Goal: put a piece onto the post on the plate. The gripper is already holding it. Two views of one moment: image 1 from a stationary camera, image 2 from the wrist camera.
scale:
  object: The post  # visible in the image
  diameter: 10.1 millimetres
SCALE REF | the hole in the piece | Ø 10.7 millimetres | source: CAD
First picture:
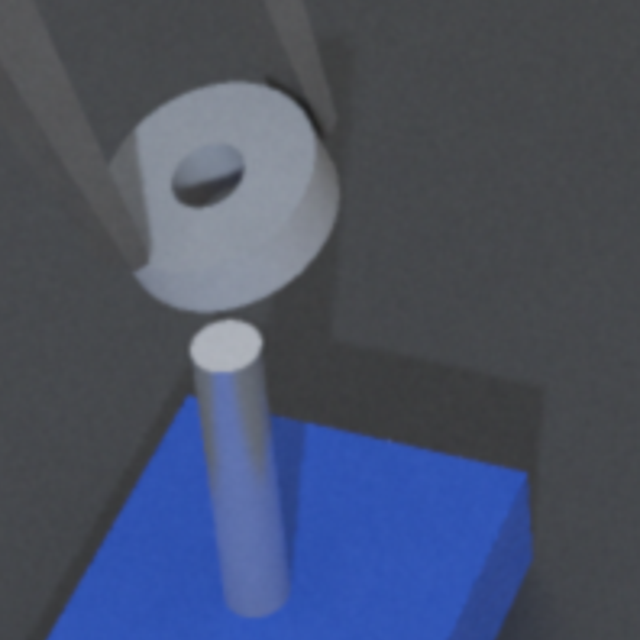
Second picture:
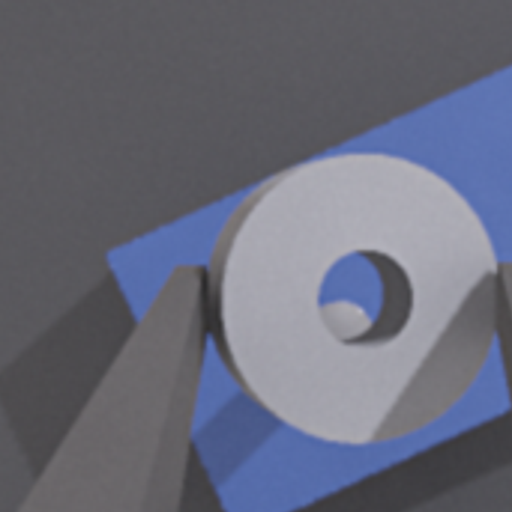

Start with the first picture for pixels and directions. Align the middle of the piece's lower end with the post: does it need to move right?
No
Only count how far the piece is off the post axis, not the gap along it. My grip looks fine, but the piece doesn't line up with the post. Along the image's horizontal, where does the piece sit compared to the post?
To the right of it.
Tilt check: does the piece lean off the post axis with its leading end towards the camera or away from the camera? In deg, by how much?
8° away
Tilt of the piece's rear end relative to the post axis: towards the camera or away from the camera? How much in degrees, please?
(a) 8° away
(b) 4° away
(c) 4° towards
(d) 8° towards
d
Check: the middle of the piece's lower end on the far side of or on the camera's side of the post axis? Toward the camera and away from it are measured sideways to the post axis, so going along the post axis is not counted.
Camera's side
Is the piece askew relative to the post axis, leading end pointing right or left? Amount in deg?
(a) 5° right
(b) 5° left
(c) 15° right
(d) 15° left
c
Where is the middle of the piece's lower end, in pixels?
(234, 217)
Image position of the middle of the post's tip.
(226, 346)
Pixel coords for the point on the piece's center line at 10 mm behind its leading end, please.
(209, 177)
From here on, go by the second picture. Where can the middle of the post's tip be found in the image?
(339, 338)
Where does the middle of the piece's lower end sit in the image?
(338, 294)
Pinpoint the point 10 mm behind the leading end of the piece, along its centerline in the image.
(364, 299)
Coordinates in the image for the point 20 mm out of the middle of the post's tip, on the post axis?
(337, 343)
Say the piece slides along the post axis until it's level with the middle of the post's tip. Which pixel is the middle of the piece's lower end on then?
(340, 295)
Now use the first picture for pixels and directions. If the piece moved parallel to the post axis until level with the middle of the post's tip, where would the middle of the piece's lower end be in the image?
(252, 367)
